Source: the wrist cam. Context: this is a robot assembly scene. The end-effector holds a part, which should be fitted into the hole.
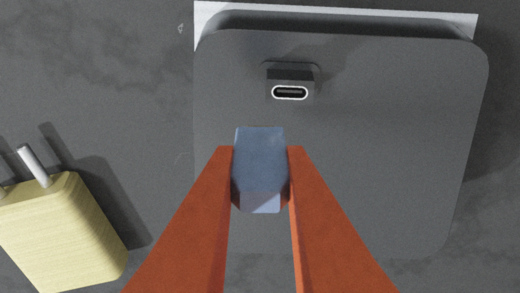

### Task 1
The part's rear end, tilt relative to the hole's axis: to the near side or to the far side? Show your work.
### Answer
If it were straight, the part would be seen about 26° from end-on
It's seen about 18° from end-on
Its rear end leans 26 - 18 = 8° to the near side, so its tip points to the far side
Final answer: Near side
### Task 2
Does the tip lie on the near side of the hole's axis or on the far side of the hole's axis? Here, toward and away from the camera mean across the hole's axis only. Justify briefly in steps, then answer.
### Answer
Tip at (260, 129), hole at (289, 92)
Gap along the axis ≈ 10.6 mm
Pushed straight in, it lands at (260, 112)
Its miss has a component of 18.4 px to the far side
Scale that way ≈ 3.46 px/mm
Offset = 18.4 / 3.46 = 5.3 mm
Final answer: Far side
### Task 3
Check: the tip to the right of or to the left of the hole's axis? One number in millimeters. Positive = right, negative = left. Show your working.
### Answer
Tip at (260, 129), hole at (289, 92)
Gap along the axis ≈ 10.6 mm
Pushed straight in, it lands at (260, 112)
Its miss has a component of 30.5 px left
Scale that way ≈ 3.76 px/mm
Offset = 30.5 / 3.76 = 8.1 mm
Final answer: -8.1
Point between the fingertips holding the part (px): (260, 159)
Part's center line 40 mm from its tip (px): (260, 197)
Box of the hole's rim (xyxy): [273, 86, 306, 98]
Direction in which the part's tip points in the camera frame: [0.00, -0.34, 0.94]
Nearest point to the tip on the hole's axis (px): (291, 108)
